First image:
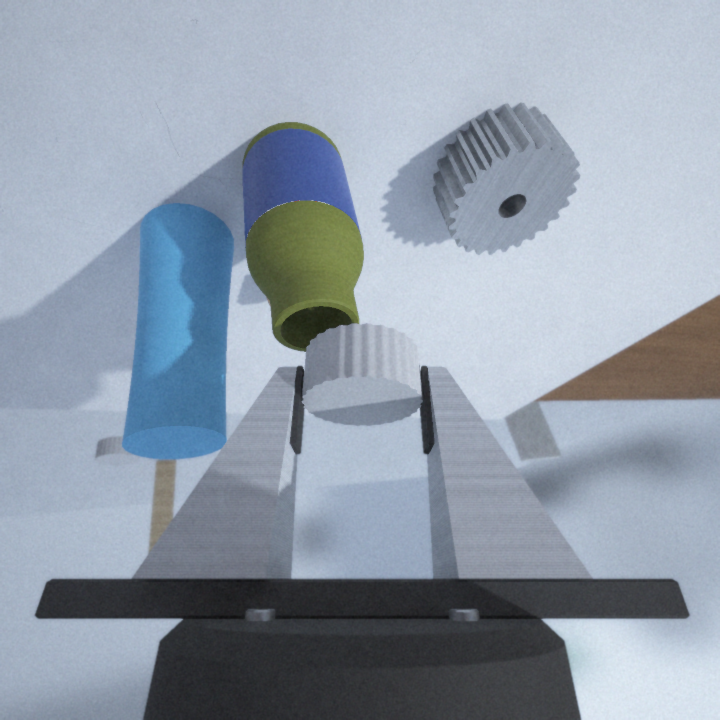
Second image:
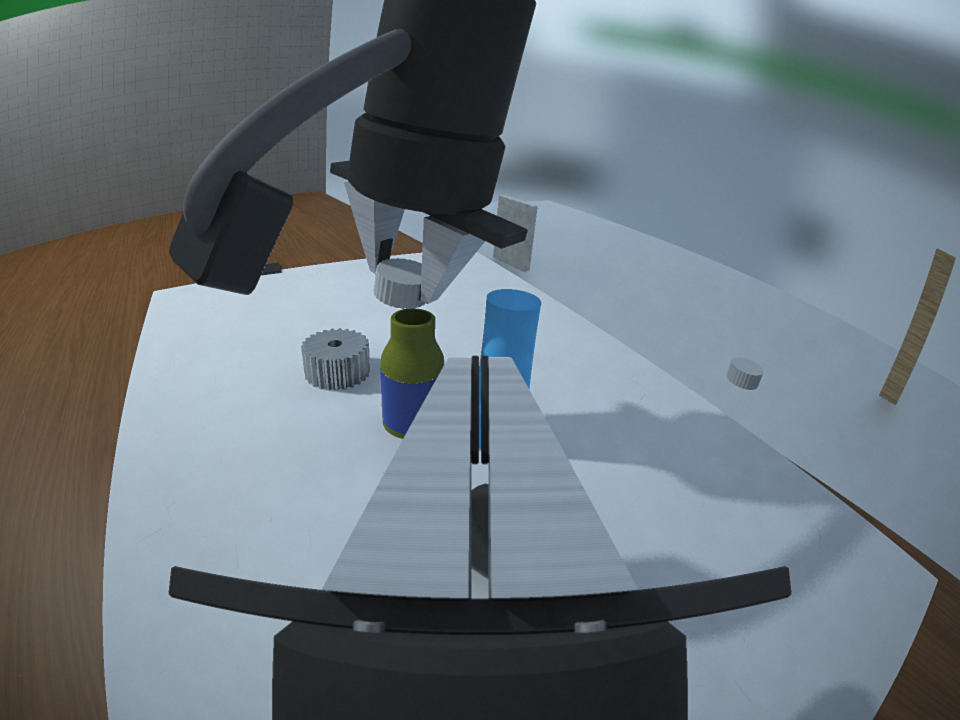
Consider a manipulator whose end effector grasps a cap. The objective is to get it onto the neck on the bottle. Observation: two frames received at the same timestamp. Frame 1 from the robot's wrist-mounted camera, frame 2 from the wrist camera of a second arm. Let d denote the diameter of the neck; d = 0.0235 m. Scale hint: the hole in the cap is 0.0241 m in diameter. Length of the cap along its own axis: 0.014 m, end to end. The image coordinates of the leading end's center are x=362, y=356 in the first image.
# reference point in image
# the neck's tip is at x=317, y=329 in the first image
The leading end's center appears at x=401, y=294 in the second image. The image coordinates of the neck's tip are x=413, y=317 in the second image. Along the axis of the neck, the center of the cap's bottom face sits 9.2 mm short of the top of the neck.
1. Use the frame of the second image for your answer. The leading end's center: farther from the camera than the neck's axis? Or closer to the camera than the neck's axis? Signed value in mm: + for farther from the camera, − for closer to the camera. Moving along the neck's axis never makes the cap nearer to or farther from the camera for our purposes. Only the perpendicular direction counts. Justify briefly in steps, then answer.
The second image: leading end at x=401, y=294, neck at x=413, y=317
The first image: leading end at x=362, y=356, neck at x=317, y=329
Let g be the gap along the axis, d the offset away from the second image's camera, and s the offset to the right in the second image
s ≈ -6.5 mm
In the second image it looks 12.0 mm out along the axis: 0.91 g + 0.42 d + 0.01 s = 12.0
In the first image it looks 10.7 mm across the axis (right is positive): 0.68 d - 0.73 s = 10.7
Solving: g = 9.2 mm, d = 8.8 mm
Answer: 8.8
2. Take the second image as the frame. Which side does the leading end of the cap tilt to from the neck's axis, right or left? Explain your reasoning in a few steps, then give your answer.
Leading end at x=401, y=294
10 mm back along its center line: x=403, y=277
If it were straight, that would be at x=401, y=276
The difference has a component of 2.5 px right
At about 1.93 px/mm, that's 2.5 / 1.93 = 1.3 mm
Its tail end leans asin(1.3 / 10) = 7° that way, so its leading end points left
Answer: Left
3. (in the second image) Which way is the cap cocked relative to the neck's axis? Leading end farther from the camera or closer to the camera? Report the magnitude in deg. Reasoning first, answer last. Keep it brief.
If it were straight, the cap would be seen about 68° from end-on
It's seen about 61° from end-on
Its tail end leans 68 - 61 = 7° closer to the camera, so its leading end points farther from the camera
Answer: Farther, 7 degrees
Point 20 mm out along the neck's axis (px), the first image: x=326, y=395
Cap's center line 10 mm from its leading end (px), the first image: x=362, y=390
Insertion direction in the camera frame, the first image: [-0.18, -0.86, 0.48]
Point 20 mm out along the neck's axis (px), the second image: x=414, y=281
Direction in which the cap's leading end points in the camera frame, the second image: [-0.22, 0.79, 0.57]
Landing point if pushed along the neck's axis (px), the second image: x=401, y=310
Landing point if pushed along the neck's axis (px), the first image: x=356, y=328
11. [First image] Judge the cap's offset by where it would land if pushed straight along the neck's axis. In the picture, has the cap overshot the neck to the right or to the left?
It has overshot to the right.
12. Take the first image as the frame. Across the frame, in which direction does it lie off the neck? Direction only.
right
